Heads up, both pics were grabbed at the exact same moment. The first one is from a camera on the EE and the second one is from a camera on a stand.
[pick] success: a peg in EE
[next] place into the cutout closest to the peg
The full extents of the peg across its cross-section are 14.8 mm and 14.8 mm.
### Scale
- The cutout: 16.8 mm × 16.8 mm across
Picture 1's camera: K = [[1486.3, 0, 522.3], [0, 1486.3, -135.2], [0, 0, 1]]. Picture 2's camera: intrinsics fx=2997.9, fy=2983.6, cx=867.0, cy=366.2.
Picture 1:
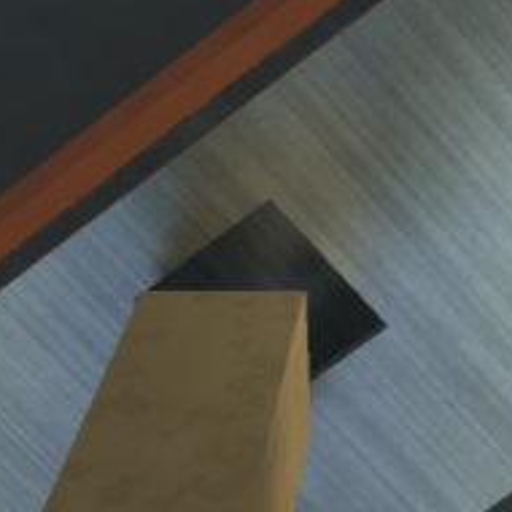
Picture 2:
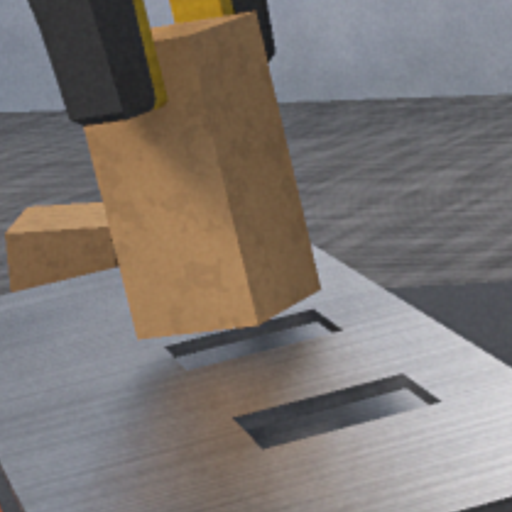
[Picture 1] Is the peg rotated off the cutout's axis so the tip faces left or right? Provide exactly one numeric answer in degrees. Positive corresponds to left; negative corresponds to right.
0
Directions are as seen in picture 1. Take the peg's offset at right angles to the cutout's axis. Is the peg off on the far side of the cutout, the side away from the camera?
Yes
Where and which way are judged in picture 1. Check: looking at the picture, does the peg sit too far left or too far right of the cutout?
Too far left
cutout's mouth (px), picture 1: [261, 313]
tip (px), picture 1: [227, 362]
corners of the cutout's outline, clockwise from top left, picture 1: [132, 300], [270, 198], [389, 326], [252, 423]
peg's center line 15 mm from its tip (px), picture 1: [193, 469]
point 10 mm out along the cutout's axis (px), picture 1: [241, 378]
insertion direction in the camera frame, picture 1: [0.00, -0.27, 0.96]
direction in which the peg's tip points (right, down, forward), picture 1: [0.00, -0.27, 0.96]
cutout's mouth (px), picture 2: [252, 338]
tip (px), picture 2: [230, 314]
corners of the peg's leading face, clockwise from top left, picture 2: [137, 339], [204, 303], [321, 289], [258, 325]
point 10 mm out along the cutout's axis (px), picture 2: [230, 249]
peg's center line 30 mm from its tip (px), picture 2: [164, 44]
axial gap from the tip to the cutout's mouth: 2 mm
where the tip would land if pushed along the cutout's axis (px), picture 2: [235, 335]
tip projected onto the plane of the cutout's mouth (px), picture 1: [232, 347]
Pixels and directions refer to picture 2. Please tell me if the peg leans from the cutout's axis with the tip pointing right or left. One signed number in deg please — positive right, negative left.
0
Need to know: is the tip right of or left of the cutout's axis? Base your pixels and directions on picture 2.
left
